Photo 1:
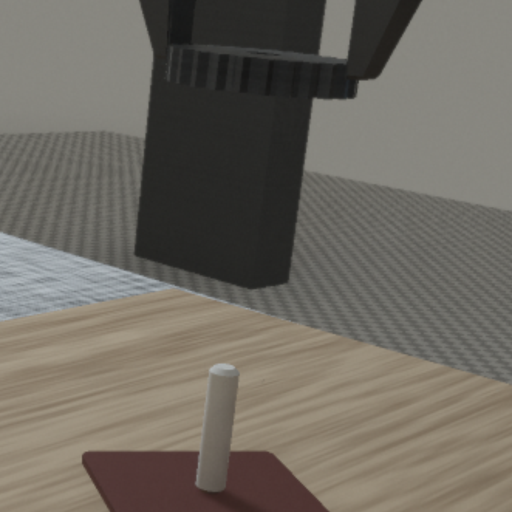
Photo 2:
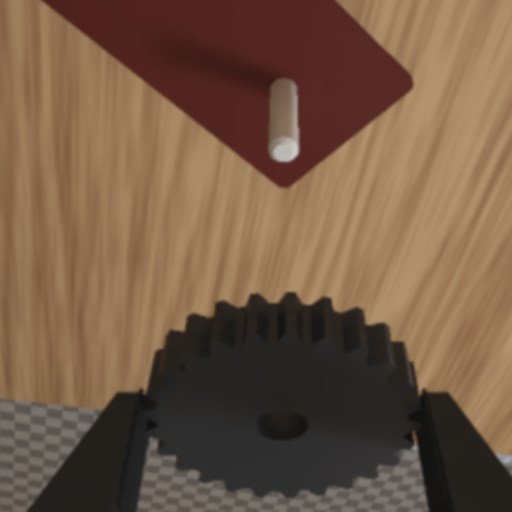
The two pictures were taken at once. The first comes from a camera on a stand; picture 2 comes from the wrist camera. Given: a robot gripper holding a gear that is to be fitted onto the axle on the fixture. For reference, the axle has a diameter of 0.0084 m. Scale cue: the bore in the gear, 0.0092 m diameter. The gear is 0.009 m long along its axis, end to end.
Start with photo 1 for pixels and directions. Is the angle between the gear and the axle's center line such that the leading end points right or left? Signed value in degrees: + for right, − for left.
-1
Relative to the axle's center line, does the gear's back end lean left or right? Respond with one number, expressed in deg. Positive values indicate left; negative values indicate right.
-1
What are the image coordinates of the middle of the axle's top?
(225, 366)
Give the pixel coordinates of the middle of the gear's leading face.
(259, 87)
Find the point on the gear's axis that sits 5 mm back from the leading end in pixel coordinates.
(262, 67)
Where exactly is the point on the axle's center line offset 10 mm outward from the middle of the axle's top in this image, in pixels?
(229, 331)
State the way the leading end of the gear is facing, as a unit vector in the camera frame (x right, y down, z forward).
[-0.08, 0.96, 0.28]
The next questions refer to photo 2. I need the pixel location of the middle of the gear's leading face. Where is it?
(282, 384)
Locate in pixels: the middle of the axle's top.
(283, 152)
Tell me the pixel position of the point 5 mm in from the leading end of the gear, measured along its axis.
(282, 407)
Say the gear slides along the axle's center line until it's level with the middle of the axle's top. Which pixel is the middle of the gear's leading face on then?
(283, 153)
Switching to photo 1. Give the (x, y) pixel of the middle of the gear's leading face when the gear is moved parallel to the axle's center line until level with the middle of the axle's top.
(225, 366)
